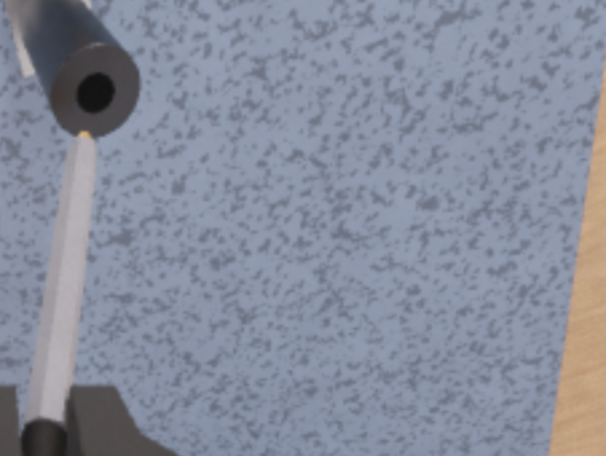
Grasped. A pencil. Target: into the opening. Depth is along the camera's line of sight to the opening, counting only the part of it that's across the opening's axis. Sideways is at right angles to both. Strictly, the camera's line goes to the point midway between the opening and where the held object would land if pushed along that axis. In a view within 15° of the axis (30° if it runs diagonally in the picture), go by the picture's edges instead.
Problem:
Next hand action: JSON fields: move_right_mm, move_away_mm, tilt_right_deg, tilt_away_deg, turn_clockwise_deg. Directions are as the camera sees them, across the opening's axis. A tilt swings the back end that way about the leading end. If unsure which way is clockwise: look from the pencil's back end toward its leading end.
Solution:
{"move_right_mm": 6.2, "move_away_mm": -2.3, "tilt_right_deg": 16, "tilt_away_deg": -1, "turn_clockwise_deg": 0}
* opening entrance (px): (95, 93)
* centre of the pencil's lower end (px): (85, 130)
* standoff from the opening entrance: 10.5 mm
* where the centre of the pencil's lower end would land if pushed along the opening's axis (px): (77, 116)
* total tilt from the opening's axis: 16°
